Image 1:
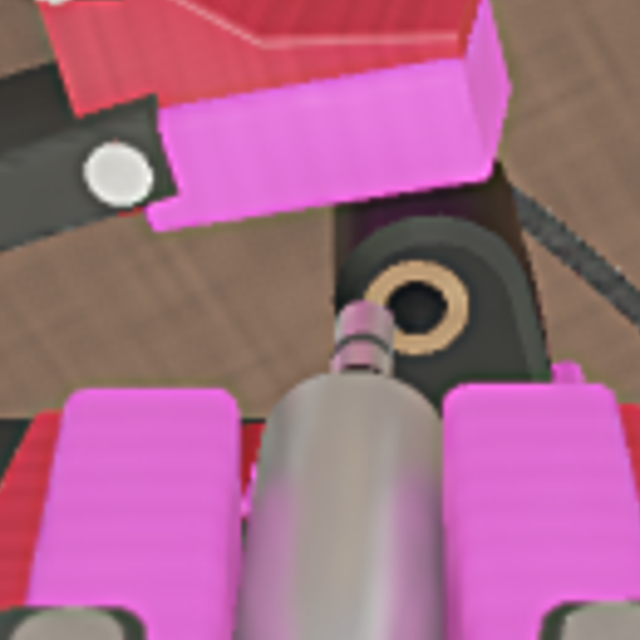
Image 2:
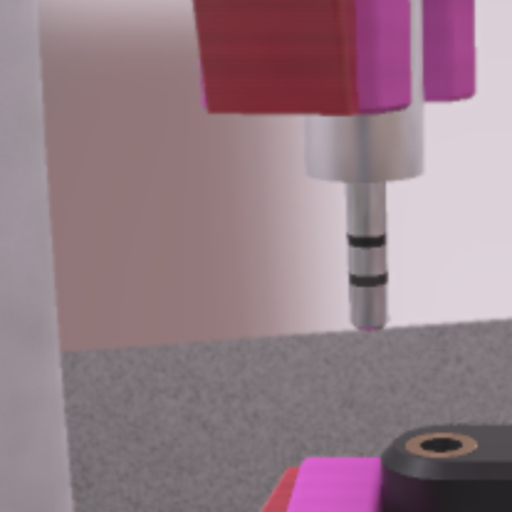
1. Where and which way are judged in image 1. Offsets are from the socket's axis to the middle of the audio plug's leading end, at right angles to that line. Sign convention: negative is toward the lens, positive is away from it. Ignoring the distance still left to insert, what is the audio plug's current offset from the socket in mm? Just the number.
-5.7
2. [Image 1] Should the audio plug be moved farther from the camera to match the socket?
Yes
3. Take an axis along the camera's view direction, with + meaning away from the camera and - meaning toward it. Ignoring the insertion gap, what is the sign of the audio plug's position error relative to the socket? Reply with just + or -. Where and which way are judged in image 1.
-
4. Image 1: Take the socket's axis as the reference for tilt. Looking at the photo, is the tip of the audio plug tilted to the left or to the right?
To the right.
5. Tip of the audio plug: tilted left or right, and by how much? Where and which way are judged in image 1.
Right by 4°
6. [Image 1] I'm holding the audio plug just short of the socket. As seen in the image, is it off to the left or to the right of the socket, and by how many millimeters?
To the left, 3.2 mm
